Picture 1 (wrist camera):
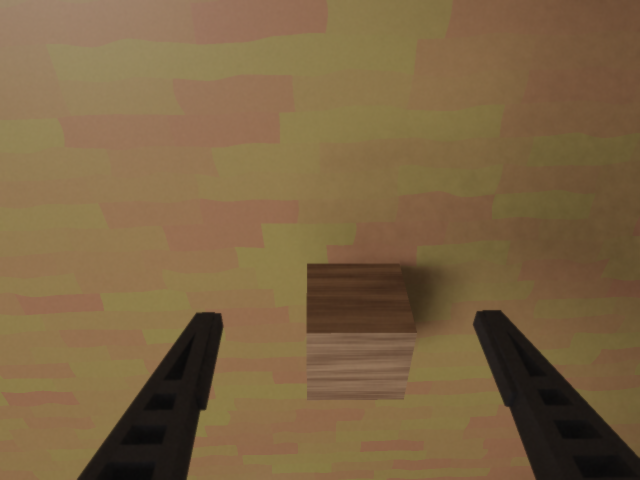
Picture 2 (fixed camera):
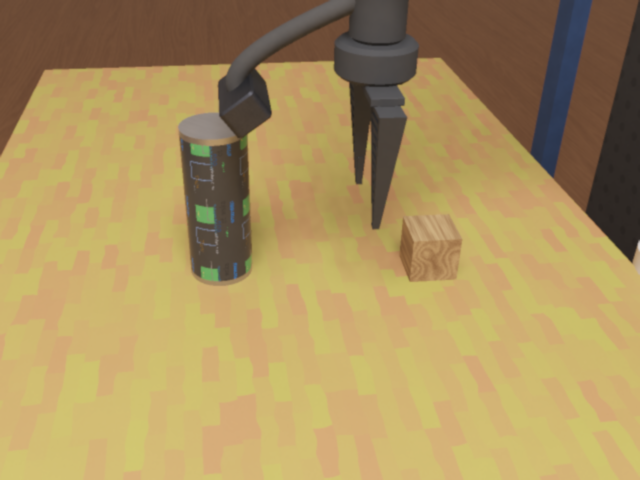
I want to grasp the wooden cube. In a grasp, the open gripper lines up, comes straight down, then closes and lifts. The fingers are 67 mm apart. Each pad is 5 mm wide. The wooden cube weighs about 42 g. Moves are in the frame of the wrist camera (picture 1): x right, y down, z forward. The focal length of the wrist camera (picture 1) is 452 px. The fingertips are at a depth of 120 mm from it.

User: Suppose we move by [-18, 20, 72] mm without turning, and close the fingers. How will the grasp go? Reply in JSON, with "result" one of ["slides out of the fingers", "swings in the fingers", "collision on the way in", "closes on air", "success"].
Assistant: {"result": "collision on the way in"}

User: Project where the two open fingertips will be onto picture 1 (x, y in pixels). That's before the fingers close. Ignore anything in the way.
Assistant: [217, 337] and [375, 335]

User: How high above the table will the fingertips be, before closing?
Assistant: 26 mm

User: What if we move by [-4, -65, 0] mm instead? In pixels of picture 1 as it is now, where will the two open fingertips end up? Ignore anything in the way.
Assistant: [208, 71] and [459, 72]

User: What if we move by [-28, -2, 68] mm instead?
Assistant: [190, 285] and [350, 284]

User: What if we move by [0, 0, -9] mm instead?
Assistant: [214, 325] and [486, 323]

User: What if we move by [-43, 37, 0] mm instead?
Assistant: [59, 459] and [312, 455]

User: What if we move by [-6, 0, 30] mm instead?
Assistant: [222, 303] and [424, 302]
